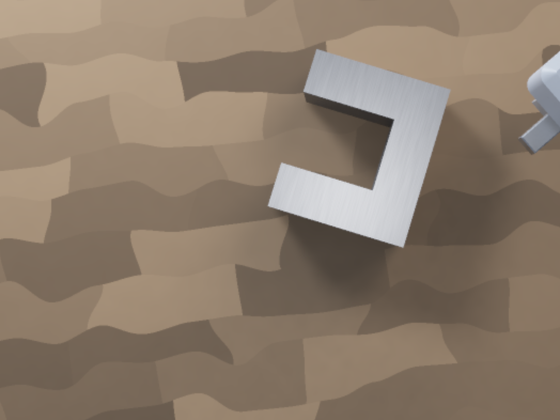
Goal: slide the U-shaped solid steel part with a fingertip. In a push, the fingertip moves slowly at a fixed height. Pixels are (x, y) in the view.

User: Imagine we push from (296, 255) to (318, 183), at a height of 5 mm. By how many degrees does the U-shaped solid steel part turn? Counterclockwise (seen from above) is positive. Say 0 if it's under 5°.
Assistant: -15
